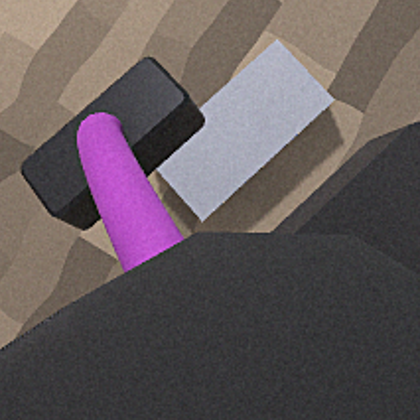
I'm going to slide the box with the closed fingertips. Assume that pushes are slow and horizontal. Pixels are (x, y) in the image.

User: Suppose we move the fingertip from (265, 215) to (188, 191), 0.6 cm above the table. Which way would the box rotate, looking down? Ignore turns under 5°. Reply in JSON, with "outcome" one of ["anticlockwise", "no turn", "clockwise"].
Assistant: {"outcome": "clockwise"}
